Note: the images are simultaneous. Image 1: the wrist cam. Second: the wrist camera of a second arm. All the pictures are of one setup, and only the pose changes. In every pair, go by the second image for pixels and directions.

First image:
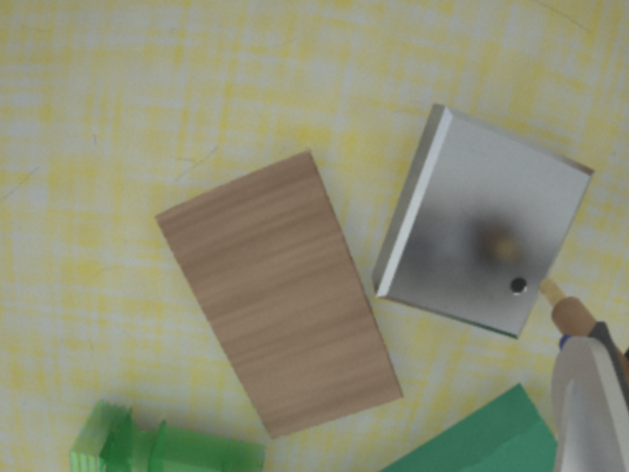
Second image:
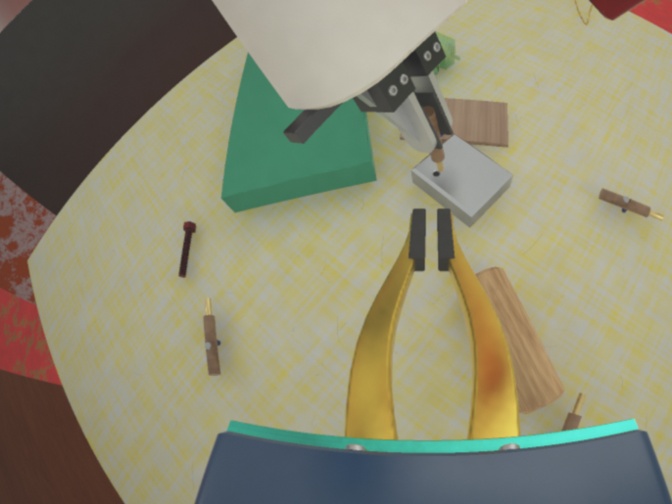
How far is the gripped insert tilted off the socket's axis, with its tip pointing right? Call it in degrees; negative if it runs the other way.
+8.0

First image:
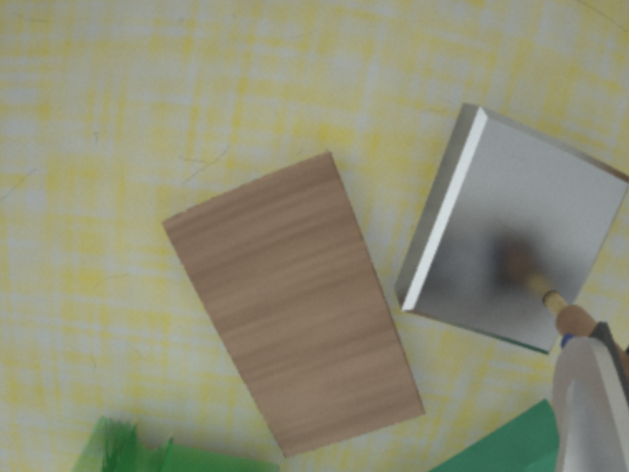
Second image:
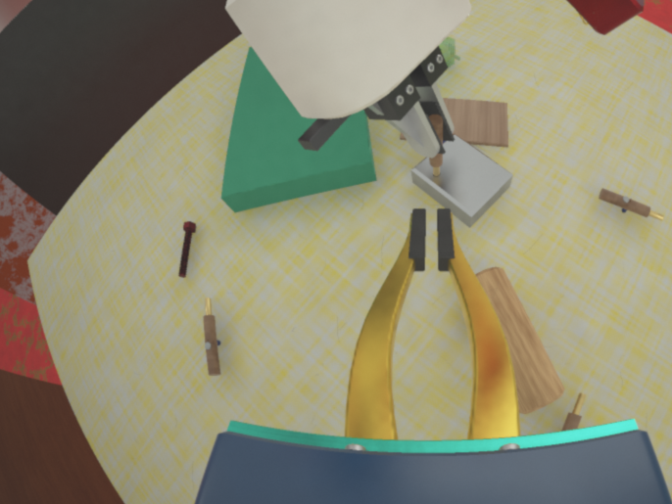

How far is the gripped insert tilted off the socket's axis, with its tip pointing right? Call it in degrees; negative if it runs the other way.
0.0

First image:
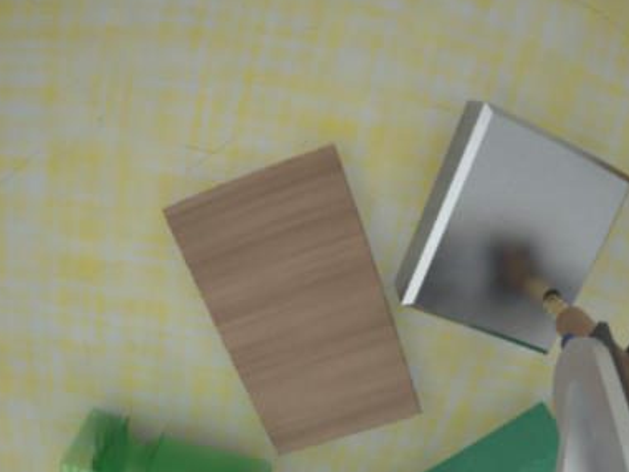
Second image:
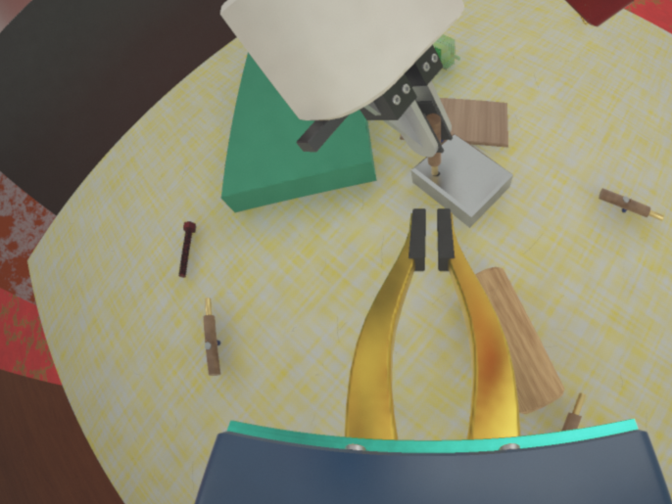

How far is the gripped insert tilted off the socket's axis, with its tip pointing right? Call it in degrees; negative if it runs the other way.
0.0
